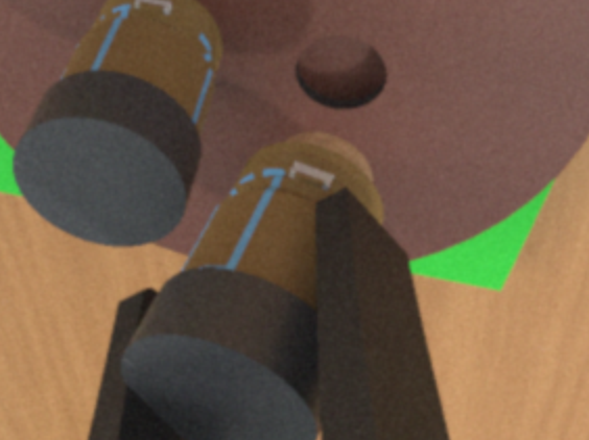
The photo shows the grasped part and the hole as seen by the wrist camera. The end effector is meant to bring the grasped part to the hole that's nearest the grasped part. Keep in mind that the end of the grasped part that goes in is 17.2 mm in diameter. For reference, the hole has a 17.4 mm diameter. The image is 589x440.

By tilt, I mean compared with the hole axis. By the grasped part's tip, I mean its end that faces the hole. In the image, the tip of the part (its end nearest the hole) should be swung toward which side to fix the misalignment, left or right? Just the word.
left
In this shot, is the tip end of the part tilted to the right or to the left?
It's tilted to the right.
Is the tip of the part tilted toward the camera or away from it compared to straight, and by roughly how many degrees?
Toward the camera, 2°
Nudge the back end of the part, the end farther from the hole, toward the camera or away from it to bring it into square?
Toward the camera
